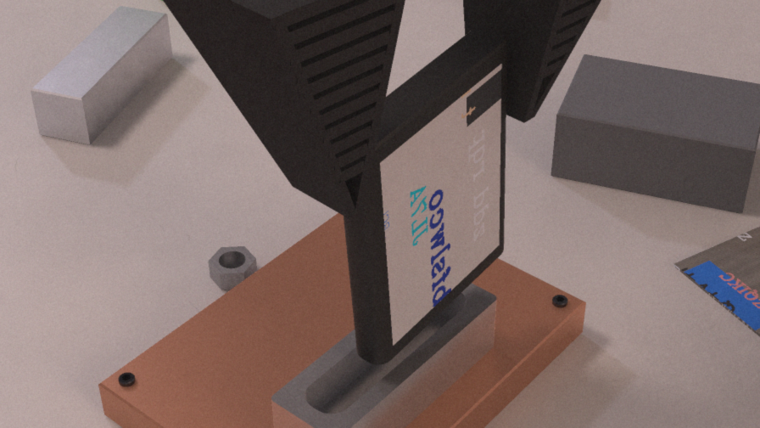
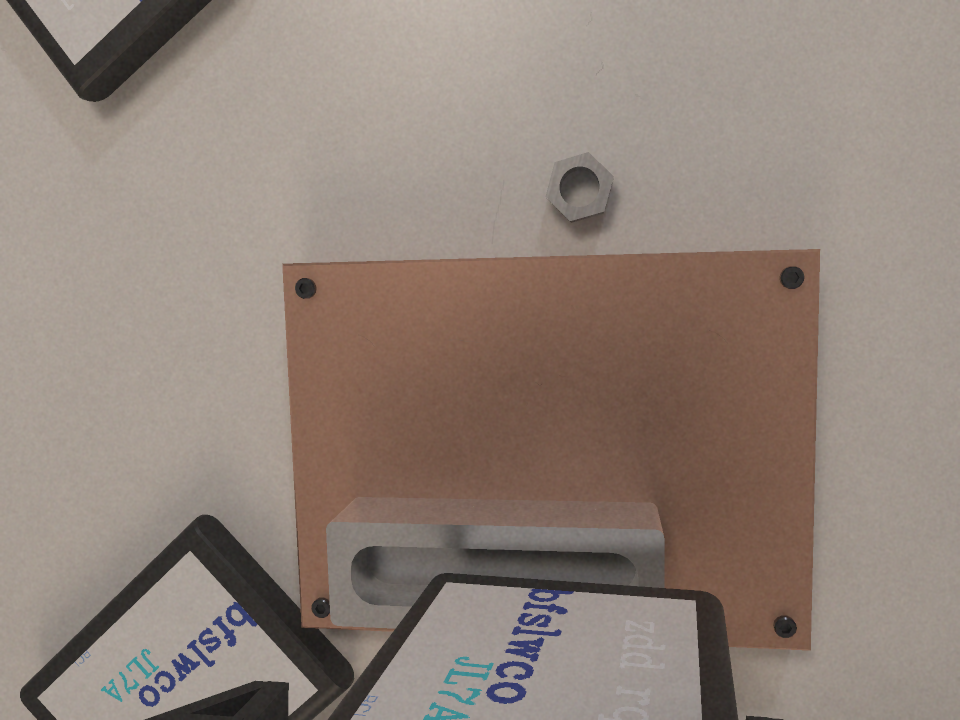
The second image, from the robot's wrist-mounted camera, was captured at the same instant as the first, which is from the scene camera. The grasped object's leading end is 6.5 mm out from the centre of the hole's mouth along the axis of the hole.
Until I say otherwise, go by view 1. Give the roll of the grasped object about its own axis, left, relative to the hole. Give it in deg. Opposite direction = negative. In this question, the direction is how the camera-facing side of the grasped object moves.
0
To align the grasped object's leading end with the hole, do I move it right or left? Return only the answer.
left
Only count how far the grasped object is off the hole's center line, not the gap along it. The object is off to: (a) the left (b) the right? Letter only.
b
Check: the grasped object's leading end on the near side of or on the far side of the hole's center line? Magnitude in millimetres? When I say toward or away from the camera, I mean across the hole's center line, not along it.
11.2 mm to the far side
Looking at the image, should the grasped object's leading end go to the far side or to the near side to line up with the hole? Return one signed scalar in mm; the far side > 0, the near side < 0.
-11.2
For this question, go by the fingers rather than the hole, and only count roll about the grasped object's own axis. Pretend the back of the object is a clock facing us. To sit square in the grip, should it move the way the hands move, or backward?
It should move the way the hands move, 4°.
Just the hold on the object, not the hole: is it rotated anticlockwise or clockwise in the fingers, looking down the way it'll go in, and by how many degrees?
Anticlockwise, 4°
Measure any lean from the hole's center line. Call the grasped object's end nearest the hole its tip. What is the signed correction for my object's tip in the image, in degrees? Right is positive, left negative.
-3°
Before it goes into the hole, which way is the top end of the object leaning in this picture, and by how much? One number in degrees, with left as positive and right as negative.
3°
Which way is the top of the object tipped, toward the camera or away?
toward
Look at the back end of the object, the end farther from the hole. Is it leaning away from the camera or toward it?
Toward it
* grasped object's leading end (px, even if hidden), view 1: (433, 298)
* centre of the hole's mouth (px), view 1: (389, 345)
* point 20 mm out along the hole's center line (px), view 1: (388, 287)
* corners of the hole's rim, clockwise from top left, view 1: (296, 396), (437, 280), (474, 299), (333, 420)
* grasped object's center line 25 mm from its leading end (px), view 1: (430, 228)
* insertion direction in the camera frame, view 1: [0.01, 0.79, 0.61]
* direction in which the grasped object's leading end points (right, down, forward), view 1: [0.06, 0.74, 0.67]
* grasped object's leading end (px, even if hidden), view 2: (570, 606)
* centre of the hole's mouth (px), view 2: (490, 579)
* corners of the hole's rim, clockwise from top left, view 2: (350, 545), (638, 553), (638, 615), (352, 604)
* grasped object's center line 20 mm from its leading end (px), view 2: (554, 659)
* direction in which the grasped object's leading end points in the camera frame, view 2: [0.24, -0.13, 0.96]
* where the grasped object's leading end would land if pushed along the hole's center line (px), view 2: (571, 591)
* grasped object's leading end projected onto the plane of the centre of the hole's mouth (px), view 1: (432, 316)
